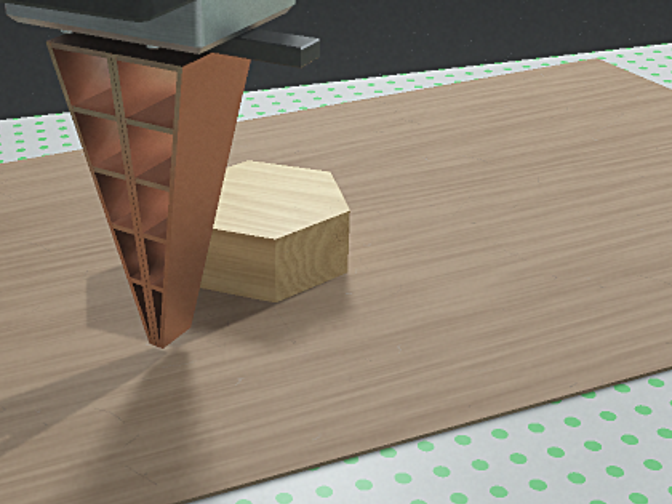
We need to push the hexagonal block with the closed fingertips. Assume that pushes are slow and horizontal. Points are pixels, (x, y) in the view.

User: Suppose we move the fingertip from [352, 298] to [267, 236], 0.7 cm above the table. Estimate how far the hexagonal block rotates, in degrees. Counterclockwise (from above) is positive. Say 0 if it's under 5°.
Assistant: 20
